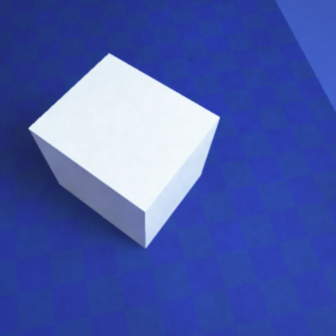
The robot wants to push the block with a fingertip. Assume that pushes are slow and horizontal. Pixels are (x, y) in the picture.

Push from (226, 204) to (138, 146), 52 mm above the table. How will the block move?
It slides along with almost no turn.
